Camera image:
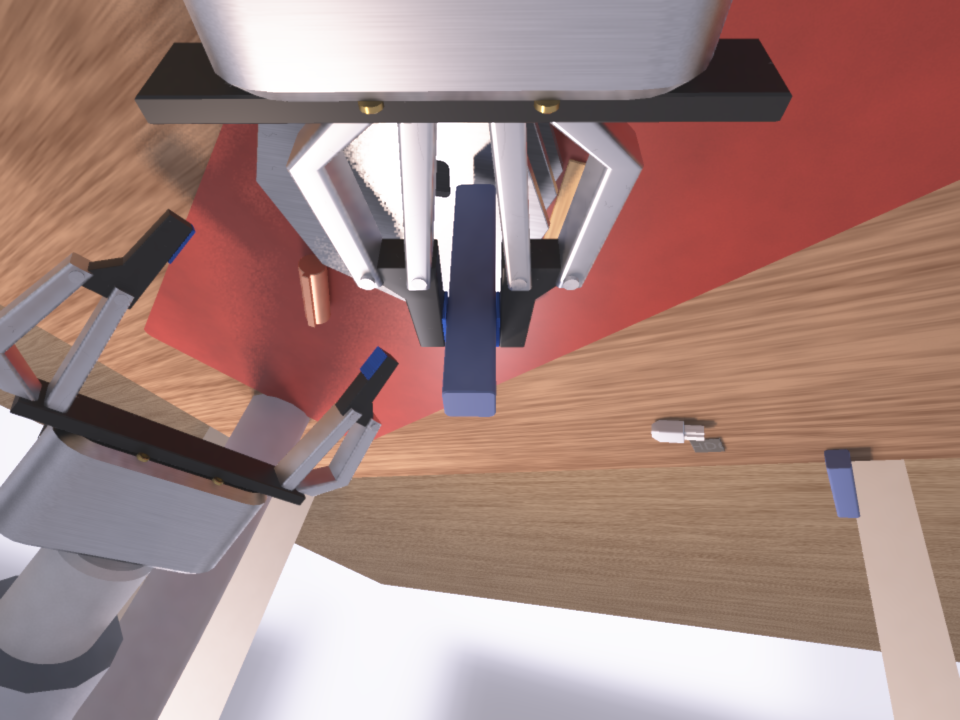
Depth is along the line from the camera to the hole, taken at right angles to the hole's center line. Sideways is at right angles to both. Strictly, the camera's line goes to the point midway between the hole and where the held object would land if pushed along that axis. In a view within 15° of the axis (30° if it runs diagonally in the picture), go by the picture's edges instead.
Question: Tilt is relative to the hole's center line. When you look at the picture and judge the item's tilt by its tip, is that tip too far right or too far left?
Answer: The tip is too far left.
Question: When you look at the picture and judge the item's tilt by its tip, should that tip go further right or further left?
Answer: The tip should go further right.
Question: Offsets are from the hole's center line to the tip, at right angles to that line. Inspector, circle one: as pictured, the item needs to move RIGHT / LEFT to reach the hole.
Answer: Left
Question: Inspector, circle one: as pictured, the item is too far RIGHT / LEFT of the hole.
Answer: Right
